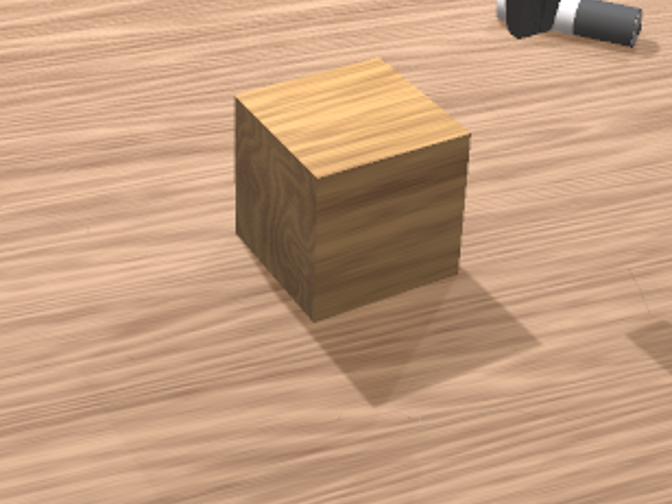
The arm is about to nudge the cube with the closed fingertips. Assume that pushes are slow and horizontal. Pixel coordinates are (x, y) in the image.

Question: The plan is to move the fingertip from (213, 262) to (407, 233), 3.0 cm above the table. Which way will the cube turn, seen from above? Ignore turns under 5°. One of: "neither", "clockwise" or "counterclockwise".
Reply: counterclockwise
